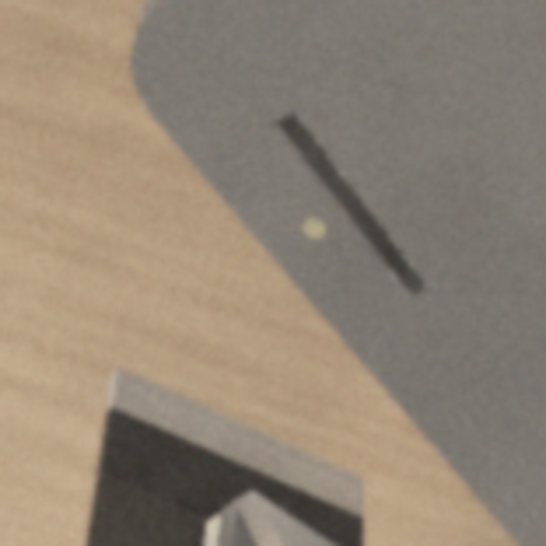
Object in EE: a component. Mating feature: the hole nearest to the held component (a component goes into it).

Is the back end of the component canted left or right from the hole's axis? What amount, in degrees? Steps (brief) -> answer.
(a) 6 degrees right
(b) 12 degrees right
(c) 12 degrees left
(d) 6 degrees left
Leading end at [242, 427]
10 mm back along its center line: [233, 529]
If it were straight, that would be at [216, 539]
The difference has a component of 14.9 px right
At about 14.06 px/mm, that's 14.9 / 14.06 = 1.1 mm
Its back end leans asin(1.1 / 10) = 6° that way, so its leading end points left
So: a
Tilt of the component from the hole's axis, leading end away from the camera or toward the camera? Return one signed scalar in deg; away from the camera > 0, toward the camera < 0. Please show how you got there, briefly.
If it were straight, the component would be seen about 55° from end-on
It's seen about 47° from end-on
Its back end leans 55 - 47 = 8° toward the camera, so its leading end points away from the camera
So: +8
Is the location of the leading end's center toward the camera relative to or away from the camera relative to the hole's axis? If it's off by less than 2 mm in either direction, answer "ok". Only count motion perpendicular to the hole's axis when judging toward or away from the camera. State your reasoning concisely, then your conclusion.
Leading end at [242, 427], hole at [355, 212]
Gap along the axis ≈ 24.9 mm
Pushed straight in, it lands at [296, 188]
Its miss has a component of 11.5 px toward the camera
Scale that way ≈ 8.48 px/mm
Offset = 11.5 / 8.48 = 1.4 mm
So: ok
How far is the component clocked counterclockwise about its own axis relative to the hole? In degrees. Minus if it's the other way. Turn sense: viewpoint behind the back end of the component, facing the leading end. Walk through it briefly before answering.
Across its leading end, its midline runs from [115, 370] to [361, 480]
Matched to the hole, that would run from [158, 336] to [316, 508]
So it's rolled about 26° counterclockwise
So: +26
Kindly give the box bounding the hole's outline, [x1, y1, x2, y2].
[274, 116, 429, 298]
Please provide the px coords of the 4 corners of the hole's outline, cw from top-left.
[274, 124], [294, 116], [429, 292], [410, 298]
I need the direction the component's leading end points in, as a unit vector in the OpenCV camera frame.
[0.07, -0.77, 0.64]
